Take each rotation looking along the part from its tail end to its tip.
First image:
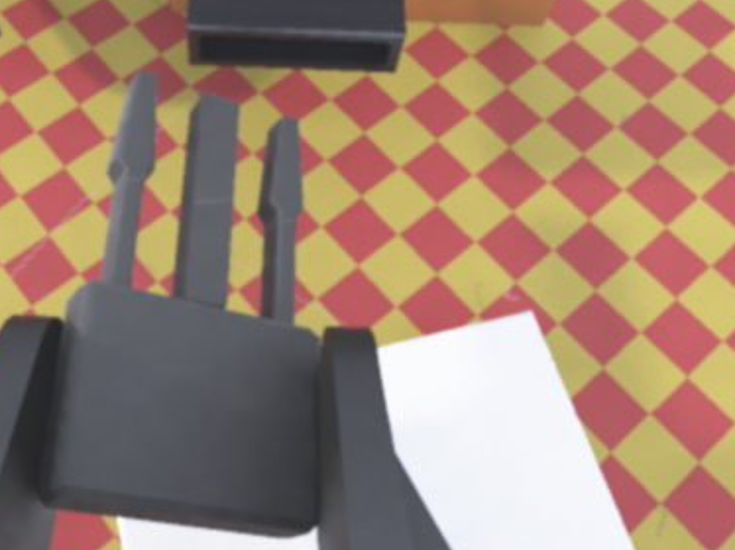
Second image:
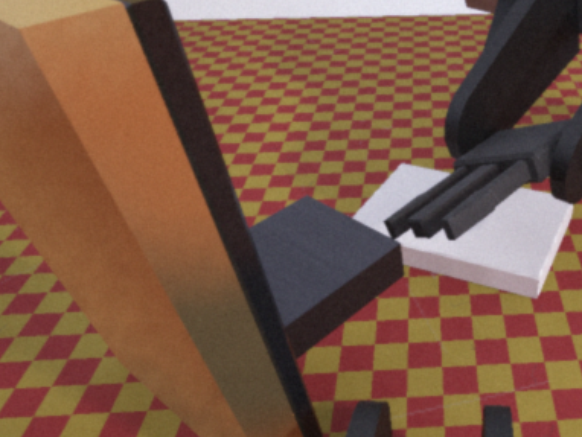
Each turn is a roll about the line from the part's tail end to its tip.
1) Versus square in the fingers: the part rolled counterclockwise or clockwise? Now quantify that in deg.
Clockwise, 25 deg
